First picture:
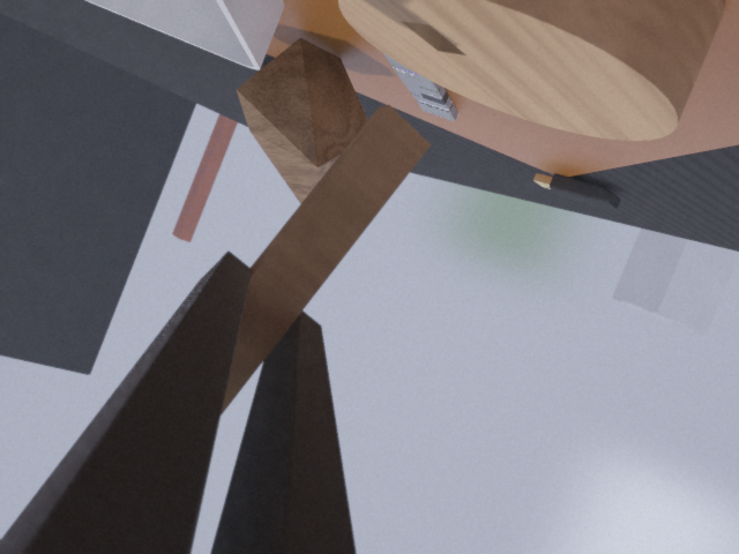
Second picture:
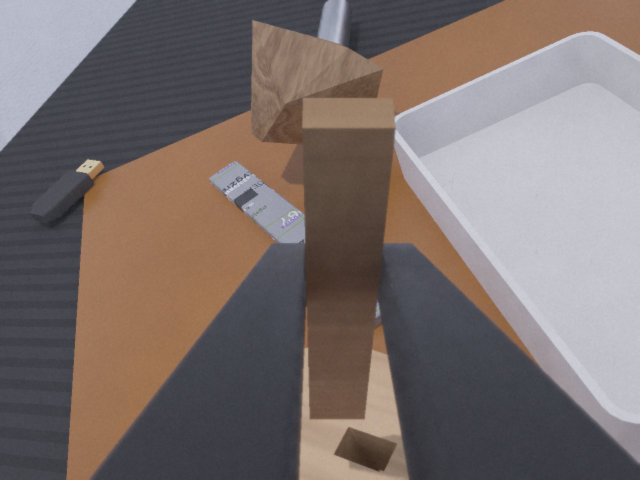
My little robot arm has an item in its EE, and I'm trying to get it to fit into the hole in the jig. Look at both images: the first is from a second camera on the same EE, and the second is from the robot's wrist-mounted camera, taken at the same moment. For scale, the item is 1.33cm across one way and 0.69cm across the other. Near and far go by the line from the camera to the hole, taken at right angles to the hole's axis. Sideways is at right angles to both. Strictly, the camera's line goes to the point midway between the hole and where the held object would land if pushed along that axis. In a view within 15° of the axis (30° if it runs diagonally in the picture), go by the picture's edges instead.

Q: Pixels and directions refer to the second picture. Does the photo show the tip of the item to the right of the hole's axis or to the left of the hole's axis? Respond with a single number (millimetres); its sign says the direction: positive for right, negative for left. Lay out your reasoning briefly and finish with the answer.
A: Tip at [336, 406], hole at [365, 449]
Gap along the axis ≈ 20.4 mm
Pushed straight in, it lands at [360, 448]
Its miss has a component of 4.0 px left
Scale that way ≈ 3.83 px/mm
Offset = 4.0 / 3.83 = 1.0 mm
Answer: -1.0
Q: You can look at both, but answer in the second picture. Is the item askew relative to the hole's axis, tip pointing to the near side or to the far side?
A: Far side
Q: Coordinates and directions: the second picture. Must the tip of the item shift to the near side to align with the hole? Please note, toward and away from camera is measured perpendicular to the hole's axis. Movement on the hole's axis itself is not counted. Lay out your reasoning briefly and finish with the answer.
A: The second picture: tip at [336, 406], hole at [365, 449]
The first picture: tip at [404, 126], hole at [434, 38]
Let g be the gap along the axis, d the offset away from the second picture's camera, and s the offset to the right in the second picture
s ≈ -1.1 mm
In the second picture it looks 12.0 mm out along the axis: 0.55 g + 0.84 d = 12.0
In the first picture it looks 19.9 mm out along the axis: 0.97 g + 0.26 d + 0.03 s = 19.9
Solving: g = 20.3 mm, d = 1.0 mm
Answer: Yes
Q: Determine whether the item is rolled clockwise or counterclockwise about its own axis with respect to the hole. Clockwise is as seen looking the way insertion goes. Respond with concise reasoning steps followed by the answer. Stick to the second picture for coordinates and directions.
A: Across its tip, its midline runs from [309, 406] to [364, 406]
Matched to the hole, that would run from [313, 394] to [361, 418]
So it's rolled about 29° counterclockwise
Answer: Counterclockwise
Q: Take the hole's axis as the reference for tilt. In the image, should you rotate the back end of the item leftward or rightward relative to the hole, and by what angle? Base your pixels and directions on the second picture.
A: Leftward, 14°
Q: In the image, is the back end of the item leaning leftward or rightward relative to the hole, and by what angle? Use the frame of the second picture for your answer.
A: Rightward, 14°
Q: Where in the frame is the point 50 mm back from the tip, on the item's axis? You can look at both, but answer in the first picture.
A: [266, 301]
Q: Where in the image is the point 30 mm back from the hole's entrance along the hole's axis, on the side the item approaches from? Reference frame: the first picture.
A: [383, 164]
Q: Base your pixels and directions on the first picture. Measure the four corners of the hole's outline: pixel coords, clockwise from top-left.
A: [400, 21], [429, 24], [467, 55], [438, 51]
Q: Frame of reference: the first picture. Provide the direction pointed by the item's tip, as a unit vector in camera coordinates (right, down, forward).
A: [0.60, -0.78, 0.17]
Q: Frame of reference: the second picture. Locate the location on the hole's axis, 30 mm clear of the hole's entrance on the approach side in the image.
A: [330, 384]
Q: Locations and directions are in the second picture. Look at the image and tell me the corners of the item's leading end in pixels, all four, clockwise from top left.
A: [309, 393], [363, 393], [364, 419], [309, 419]
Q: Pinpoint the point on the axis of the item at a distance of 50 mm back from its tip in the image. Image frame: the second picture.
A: [341, 279]
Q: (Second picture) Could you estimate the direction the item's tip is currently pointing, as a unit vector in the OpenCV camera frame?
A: [0.00, 0.66, 0.75]
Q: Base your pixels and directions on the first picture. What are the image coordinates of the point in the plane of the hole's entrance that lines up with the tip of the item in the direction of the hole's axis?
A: [438, 41]
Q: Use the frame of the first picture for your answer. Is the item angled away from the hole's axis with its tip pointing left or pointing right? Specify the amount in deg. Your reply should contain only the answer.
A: Right, 16 degrees
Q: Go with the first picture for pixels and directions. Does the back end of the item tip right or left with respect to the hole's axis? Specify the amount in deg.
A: Left, 16 degrees
